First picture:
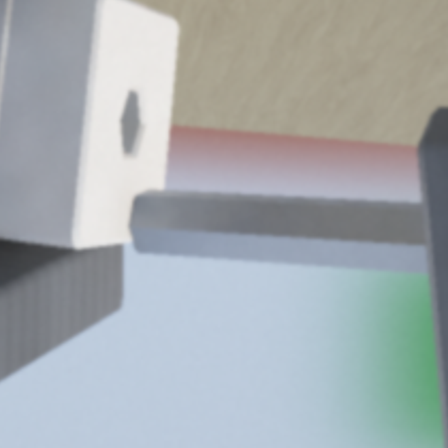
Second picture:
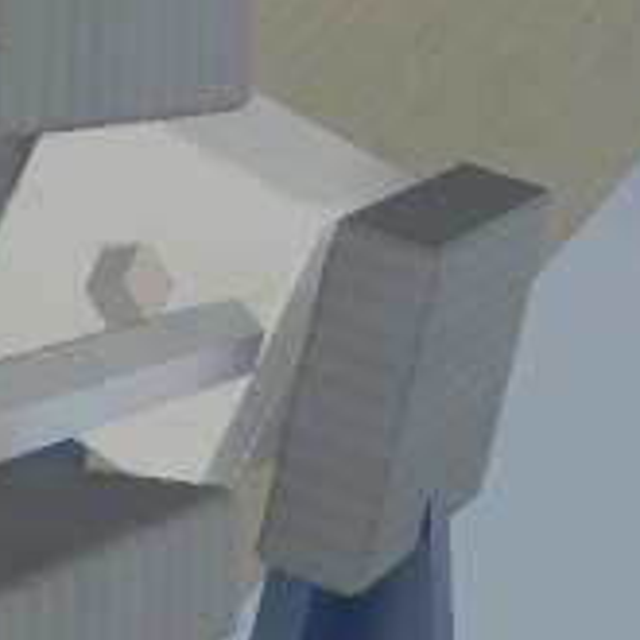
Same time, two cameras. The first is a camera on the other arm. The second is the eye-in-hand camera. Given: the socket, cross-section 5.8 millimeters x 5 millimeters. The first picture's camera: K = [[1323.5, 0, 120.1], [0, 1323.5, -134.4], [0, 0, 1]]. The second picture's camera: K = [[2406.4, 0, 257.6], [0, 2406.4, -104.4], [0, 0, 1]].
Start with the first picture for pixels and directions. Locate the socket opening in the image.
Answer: [133, 122]
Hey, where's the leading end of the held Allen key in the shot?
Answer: [139, 220]
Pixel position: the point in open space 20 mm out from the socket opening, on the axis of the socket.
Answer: [383, 147]
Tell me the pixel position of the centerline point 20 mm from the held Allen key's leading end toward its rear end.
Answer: [389, 235]
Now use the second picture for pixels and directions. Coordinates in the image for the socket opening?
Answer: [124, 287]
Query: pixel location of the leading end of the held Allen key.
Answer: [229, 337]
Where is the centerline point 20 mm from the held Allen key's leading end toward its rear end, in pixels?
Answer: [57, 391]
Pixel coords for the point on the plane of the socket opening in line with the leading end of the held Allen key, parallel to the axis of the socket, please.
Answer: [235, 335]
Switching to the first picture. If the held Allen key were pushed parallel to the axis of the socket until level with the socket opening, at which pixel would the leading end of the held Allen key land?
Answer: [128, 219]
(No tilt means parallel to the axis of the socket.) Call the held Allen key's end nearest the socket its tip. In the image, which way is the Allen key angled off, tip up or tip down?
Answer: Tip down
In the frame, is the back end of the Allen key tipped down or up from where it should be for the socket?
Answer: up
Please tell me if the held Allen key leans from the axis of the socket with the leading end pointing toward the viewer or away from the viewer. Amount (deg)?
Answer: Away, 4°
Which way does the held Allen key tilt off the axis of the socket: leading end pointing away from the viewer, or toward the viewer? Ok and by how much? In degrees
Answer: Away, 4°
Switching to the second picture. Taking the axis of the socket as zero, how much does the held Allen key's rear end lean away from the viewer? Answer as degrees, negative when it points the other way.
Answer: 5
